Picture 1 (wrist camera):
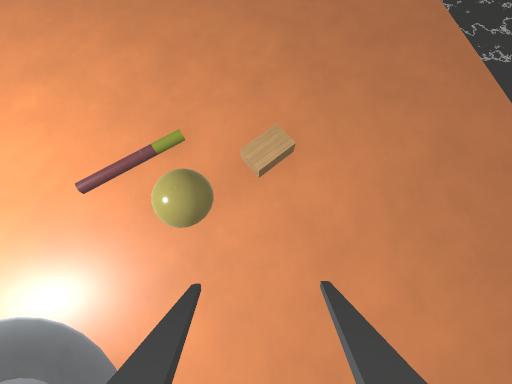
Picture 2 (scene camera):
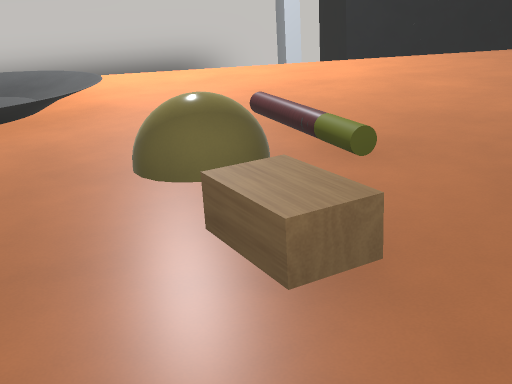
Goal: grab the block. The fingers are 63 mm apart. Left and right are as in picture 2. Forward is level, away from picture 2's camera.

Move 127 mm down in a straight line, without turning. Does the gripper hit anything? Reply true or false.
false
